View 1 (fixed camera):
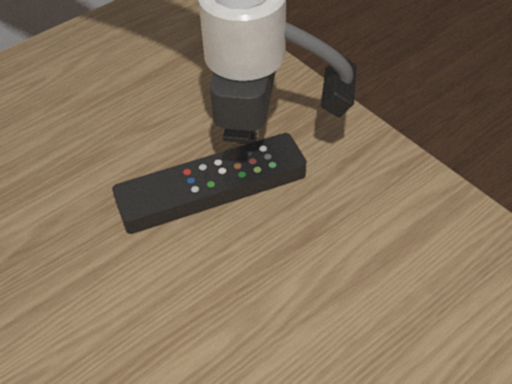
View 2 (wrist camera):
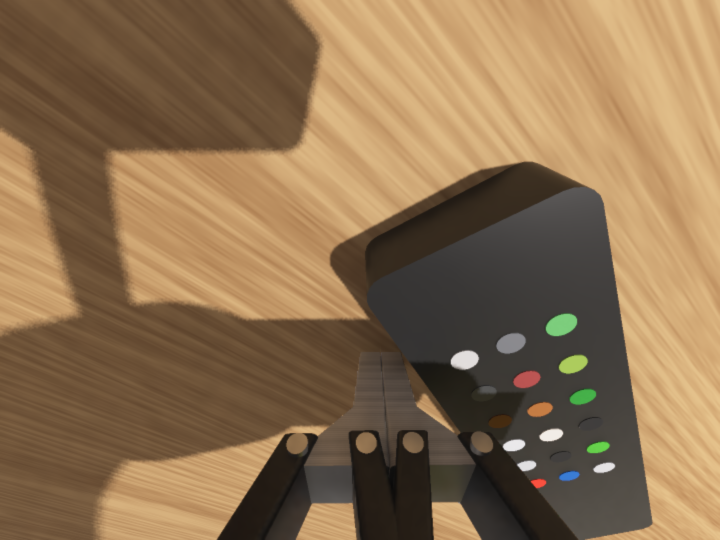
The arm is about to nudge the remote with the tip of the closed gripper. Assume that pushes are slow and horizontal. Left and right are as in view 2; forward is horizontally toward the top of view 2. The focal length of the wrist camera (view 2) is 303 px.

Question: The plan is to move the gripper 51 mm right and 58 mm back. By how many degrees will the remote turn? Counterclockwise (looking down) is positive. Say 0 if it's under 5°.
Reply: 0
